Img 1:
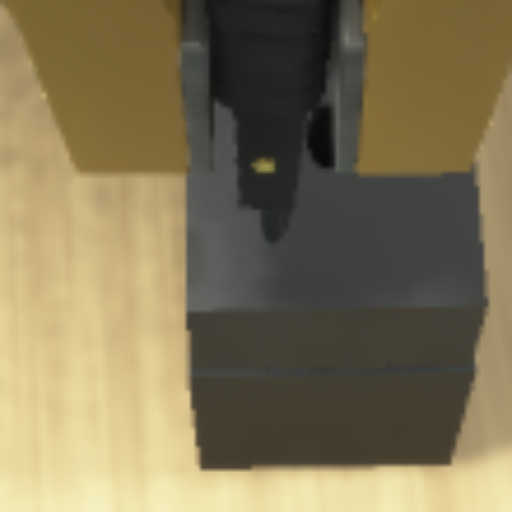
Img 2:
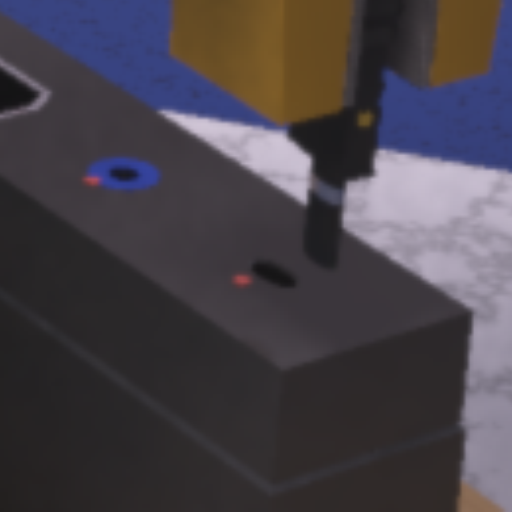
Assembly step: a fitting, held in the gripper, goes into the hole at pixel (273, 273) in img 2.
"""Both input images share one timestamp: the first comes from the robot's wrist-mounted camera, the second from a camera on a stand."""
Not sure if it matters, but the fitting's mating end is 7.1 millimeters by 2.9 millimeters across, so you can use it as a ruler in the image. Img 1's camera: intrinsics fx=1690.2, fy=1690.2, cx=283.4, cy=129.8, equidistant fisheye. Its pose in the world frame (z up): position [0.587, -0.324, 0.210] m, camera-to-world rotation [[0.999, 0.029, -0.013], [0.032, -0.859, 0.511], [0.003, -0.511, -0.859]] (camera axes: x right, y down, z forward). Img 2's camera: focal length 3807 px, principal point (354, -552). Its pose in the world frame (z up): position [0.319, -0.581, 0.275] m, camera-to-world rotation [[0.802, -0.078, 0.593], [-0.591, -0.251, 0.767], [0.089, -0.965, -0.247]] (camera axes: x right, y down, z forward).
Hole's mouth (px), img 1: (324, 134)
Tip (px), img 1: (276, 212)
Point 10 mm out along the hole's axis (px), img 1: (327, 84)
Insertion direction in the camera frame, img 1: [0.00, 0.51, 0.86]
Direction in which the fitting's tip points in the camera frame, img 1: [0.00, 0.50, 0.87]
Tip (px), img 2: (319, 257)
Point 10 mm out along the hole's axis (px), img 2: (280, 200)
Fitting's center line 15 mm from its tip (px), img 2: (331, 145)
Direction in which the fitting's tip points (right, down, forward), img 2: [-0.09, 0.96, 0.27]
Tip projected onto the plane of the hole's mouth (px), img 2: (312, 331)
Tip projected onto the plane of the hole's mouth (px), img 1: (276, 258)
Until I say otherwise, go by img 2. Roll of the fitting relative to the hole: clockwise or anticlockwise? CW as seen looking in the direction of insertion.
Clockwise
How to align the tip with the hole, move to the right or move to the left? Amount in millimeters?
Left, 6 mm
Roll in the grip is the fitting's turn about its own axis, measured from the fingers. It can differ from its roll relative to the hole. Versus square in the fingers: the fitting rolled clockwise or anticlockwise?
Clockwise
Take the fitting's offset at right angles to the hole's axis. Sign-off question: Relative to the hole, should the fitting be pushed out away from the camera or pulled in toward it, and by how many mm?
Out away from the camera, 15 mm
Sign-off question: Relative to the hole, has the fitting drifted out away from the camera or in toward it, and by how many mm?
In toward the camera, 15 mm
